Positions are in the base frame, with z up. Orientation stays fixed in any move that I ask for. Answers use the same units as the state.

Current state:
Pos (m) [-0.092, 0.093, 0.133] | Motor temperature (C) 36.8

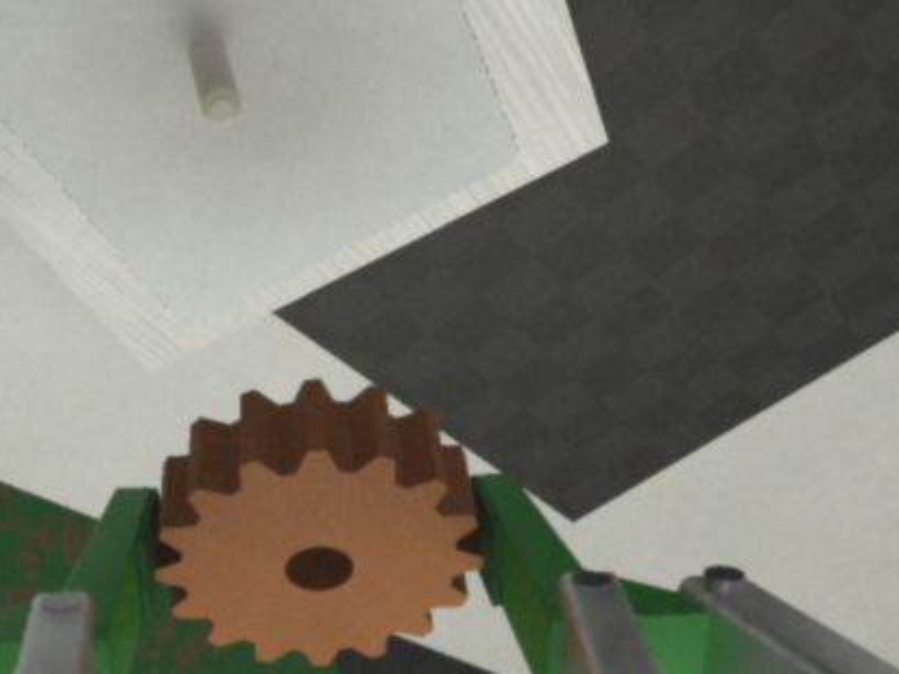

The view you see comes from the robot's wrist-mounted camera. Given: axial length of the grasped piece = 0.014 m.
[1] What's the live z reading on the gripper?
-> 0.133
